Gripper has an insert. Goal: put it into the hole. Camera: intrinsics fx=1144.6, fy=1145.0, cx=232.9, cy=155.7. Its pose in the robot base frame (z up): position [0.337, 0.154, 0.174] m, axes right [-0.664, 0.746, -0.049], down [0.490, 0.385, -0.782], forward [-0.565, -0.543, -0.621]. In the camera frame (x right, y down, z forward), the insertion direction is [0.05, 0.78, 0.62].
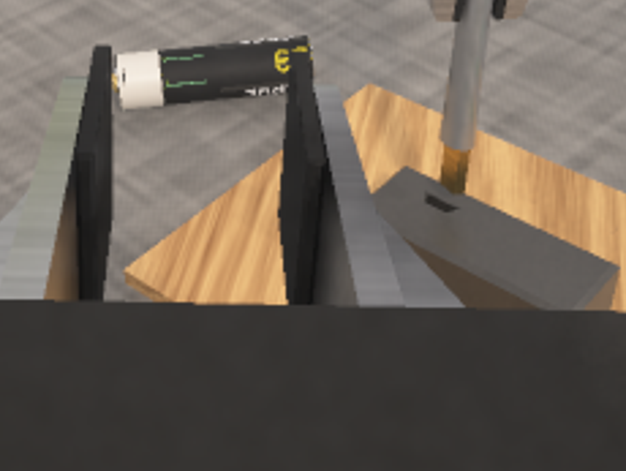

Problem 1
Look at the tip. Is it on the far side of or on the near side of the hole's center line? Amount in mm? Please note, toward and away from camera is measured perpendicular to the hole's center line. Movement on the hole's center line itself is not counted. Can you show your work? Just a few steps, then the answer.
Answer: Tip at (450, 187), hole at (439, 203)
Gap along the axis ≈ 4.8 mm
Pushed straight in, it lands at (448, 205)
Its miss has a component of 1.6 px to the near side
Scale that way ≈ 3.15 px/mm
Offset = 1.6 / 3.15 = 0.5 mm
Answer: 0.5 mm to the near side
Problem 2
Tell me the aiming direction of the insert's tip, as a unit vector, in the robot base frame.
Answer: [0.15, 0.04, -0.99]
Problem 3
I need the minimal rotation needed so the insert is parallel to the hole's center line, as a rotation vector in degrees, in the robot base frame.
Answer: [-2, 9, 0]
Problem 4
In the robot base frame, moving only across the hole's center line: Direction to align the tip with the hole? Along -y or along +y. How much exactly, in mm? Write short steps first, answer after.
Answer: Move right ≈ -2.0 mm, along [-0.51, 0.86, 0.00]
Move to the far side ≈ 0.5 mm, along [-0.86, -0.51, 0.00]
y: -2.0 × 0.86 + 0.5 × -0.51 = -2.0 mm
Answer: 2.0 mm -y
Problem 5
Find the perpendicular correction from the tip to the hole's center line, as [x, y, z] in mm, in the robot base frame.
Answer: [0.6, -2.0, 0.0]
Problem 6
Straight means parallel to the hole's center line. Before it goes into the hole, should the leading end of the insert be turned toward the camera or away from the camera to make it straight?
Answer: away
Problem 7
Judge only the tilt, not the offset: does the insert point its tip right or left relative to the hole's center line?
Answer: Left
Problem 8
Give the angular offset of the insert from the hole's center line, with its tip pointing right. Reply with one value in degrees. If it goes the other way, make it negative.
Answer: -2
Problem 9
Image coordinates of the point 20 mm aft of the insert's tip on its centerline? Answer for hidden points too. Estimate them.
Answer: (462, 100)
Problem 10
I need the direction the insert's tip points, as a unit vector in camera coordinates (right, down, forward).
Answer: [-0.02, 0.86, 0.51]
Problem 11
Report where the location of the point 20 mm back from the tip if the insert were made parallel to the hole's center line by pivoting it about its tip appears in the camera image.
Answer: (457, 108)
